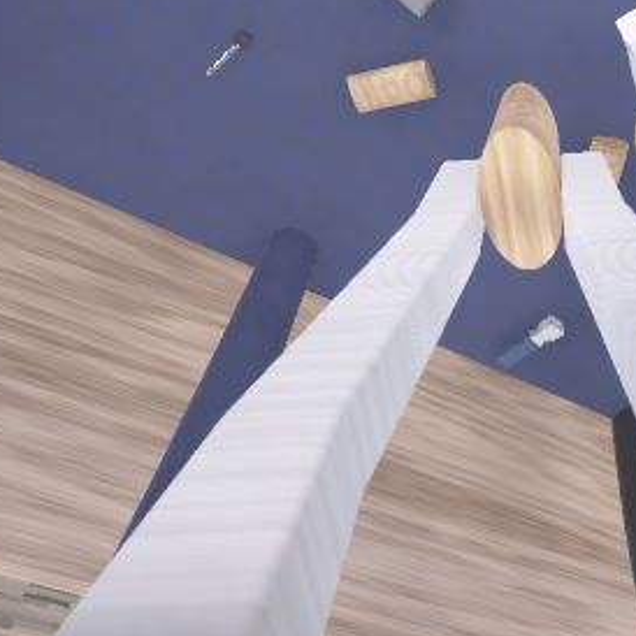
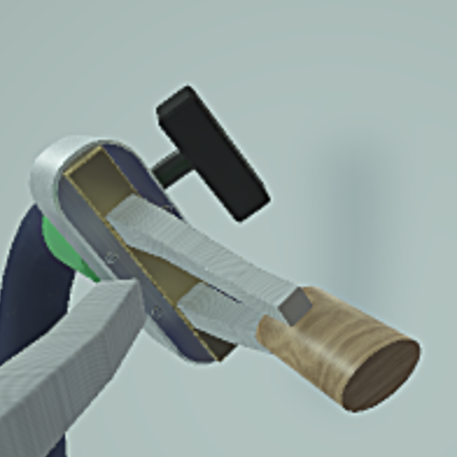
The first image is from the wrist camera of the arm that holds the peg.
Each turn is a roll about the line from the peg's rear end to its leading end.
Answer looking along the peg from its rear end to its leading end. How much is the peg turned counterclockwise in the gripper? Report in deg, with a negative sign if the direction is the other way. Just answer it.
+5

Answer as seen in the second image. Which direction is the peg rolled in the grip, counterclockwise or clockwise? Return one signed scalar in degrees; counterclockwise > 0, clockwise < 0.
-5

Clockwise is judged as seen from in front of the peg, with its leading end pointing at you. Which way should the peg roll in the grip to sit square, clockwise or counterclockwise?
counterclockwise

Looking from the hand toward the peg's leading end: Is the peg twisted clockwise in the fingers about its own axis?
no

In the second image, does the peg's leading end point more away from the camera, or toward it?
toward
